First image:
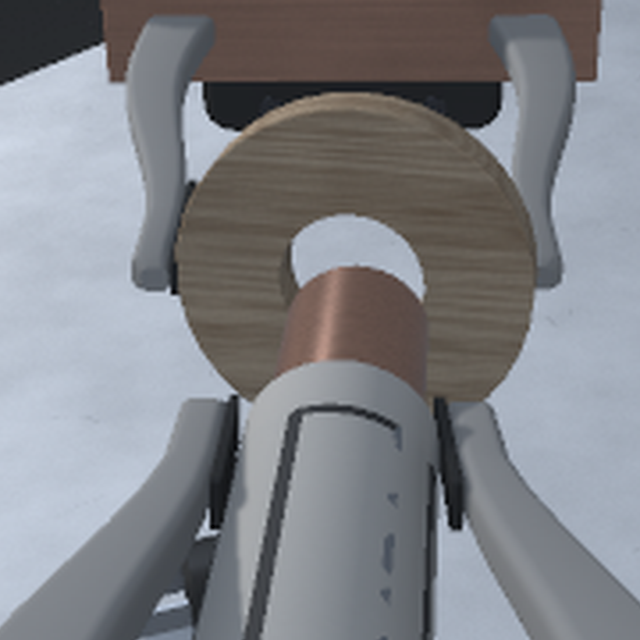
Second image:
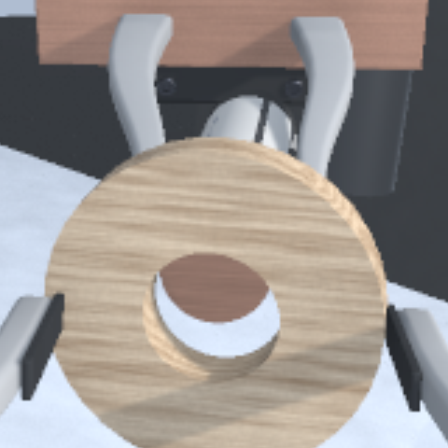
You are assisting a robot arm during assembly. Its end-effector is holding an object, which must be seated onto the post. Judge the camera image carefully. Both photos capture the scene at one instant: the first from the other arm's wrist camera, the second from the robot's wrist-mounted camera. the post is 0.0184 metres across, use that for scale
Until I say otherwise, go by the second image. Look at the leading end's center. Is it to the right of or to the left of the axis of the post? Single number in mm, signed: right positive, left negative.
1.7
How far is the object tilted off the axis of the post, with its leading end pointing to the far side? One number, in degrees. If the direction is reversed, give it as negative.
-5
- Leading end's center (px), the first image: [351, 284]
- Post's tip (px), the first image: [357, 328]
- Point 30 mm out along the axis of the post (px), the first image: [371, 227]
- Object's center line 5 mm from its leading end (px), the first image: [357, 269]
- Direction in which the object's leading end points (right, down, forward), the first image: [-0.18, 0.36, -0.92]
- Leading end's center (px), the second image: [220, 296]
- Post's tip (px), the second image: [216, 269]
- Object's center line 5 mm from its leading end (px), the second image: [214, 309]
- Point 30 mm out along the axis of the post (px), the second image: [197, 342]
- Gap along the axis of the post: 12.1 mm
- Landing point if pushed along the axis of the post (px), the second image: [226, 269]
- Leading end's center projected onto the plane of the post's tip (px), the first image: [344, 327]
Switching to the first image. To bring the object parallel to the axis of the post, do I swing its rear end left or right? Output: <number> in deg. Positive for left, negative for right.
7
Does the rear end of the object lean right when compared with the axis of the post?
Yes
